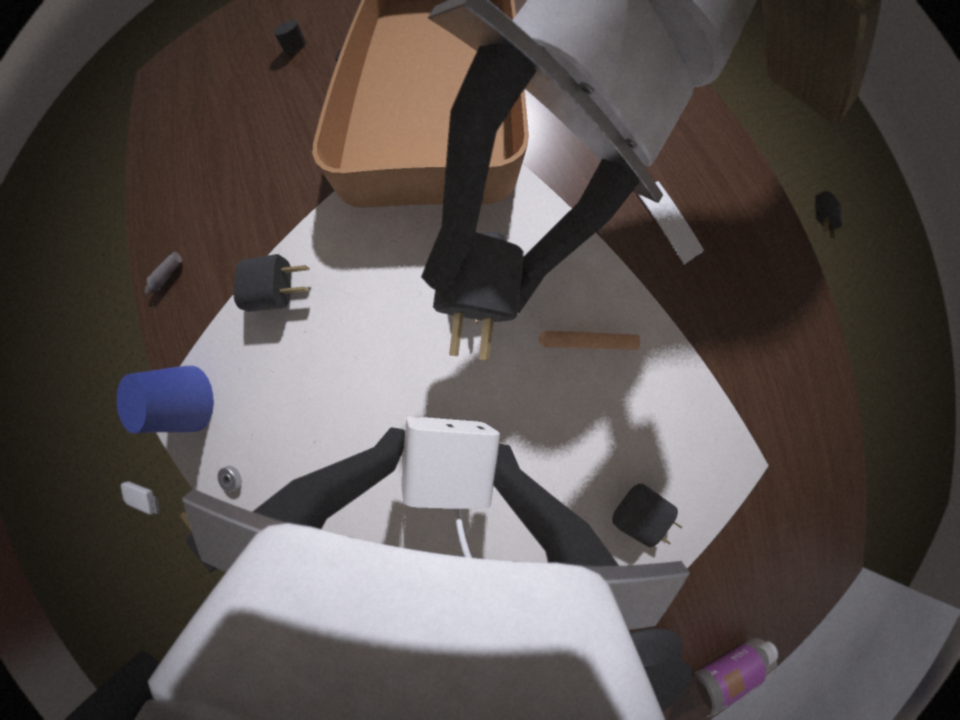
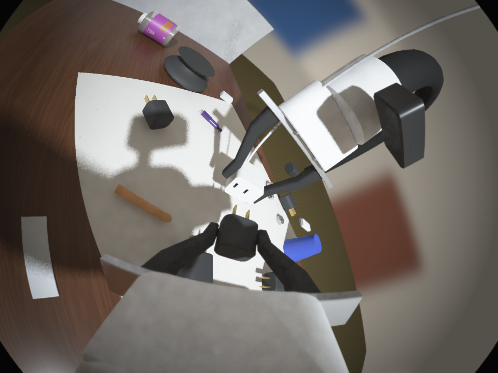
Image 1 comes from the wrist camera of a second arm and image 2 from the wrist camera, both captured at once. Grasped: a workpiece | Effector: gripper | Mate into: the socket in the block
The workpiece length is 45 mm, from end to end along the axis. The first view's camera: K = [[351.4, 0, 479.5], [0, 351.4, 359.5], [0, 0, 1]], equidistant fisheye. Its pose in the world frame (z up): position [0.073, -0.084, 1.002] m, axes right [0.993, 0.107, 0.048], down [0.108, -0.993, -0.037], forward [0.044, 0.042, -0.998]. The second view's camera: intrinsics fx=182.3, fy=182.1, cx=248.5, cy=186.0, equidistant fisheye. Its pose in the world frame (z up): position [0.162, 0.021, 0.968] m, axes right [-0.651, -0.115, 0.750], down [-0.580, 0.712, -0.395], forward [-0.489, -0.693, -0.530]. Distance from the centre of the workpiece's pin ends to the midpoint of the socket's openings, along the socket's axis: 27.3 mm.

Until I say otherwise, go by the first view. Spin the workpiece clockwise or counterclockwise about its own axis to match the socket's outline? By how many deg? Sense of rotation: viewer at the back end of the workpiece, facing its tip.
clockwise, 11°

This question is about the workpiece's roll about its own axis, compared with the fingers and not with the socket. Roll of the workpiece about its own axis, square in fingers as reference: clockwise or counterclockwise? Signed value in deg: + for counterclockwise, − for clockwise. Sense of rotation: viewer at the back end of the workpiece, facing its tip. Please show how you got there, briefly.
Across its tip, its midline runs from [451, 355] to [485, 360]
Square in the fingers, that would run from [454, 356] to [481, 359]
So it's rolled about 19° clockwise
Answer: -19

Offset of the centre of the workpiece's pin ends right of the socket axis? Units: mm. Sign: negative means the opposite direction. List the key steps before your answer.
Tip at [468, 358], socket at [465, 426]
Gap along the axis ≈ 27.3 mm
Pushed straight in, it lands at [461, 428]
Its miss has a component of 4.0 px left
Scale that way ≈ 2.55 px/mm
Offset = 4.0 / 2.55 = 1.6 mm
Answer: -1.6

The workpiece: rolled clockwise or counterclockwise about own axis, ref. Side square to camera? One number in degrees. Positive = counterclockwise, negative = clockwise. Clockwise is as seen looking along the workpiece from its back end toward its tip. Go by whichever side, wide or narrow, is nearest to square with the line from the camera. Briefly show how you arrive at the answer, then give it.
Across its tip, its midline runs from [451, 355] to [485, 360]
Square to the camera, that would run from [450, 355] to [487, 360]
So it's rolled about 24° counterclockwise
Answer: 24

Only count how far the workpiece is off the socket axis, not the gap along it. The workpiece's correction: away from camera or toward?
Away from the camera.
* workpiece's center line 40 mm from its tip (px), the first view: [481, 257]
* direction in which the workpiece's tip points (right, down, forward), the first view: [-0.12, 0.99, -0.02]
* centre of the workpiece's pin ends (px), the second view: [241, 208]
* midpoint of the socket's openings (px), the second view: [240, 188]
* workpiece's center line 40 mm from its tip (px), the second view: [235, 248]
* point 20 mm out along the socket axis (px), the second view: [237, 203]
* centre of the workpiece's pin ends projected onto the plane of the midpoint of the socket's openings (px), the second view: [245, 187]
